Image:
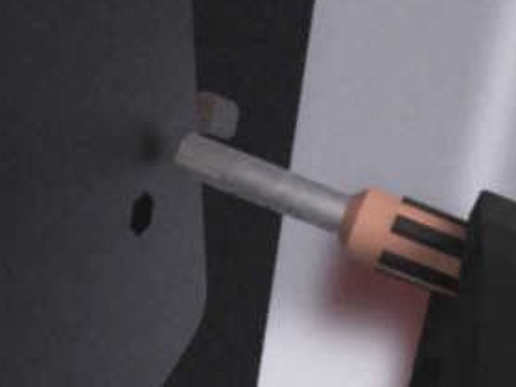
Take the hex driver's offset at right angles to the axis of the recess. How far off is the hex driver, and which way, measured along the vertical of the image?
14.2 mm toward the top
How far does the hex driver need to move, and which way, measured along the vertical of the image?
14.2 mm toward the bottom
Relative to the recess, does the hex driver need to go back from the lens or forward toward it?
Forward toward the lens, 5.5 mm.
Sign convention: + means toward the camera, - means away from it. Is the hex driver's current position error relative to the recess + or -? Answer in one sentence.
The error is -.
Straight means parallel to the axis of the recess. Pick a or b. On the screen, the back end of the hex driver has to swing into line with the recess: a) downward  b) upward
b
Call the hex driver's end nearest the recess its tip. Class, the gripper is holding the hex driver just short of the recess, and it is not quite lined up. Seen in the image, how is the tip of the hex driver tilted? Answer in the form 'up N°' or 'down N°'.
up 9°
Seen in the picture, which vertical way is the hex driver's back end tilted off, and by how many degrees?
Down, 9°
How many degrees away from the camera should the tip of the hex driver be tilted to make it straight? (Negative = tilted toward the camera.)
2°
